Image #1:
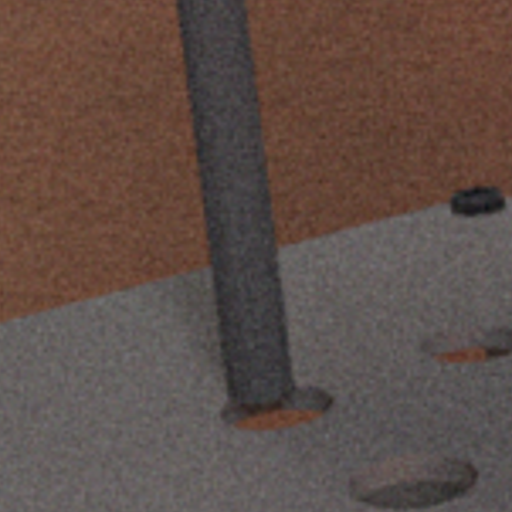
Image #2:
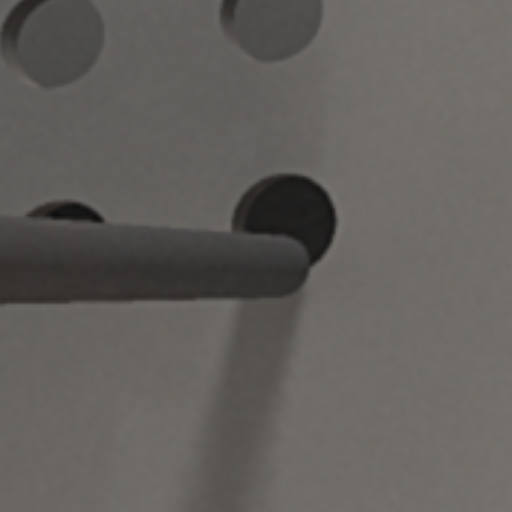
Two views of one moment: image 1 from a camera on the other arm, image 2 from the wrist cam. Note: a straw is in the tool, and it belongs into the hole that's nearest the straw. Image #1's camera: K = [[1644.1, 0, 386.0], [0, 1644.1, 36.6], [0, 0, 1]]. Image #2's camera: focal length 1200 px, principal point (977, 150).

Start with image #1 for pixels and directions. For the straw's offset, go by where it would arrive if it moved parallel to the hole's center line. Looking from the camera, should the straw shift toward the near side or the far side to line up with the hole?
Near side

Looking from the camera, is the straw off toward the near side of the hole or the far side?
Far side

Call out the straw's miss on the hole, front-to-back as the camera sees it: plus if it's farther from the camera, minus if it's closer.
+3.8 mm

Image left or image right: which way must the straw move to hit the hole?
Image right

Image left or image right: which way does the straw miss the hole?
Image left

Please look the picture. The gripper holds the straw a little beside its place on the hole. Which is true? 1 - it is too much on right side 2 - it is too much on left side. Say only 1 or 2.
2
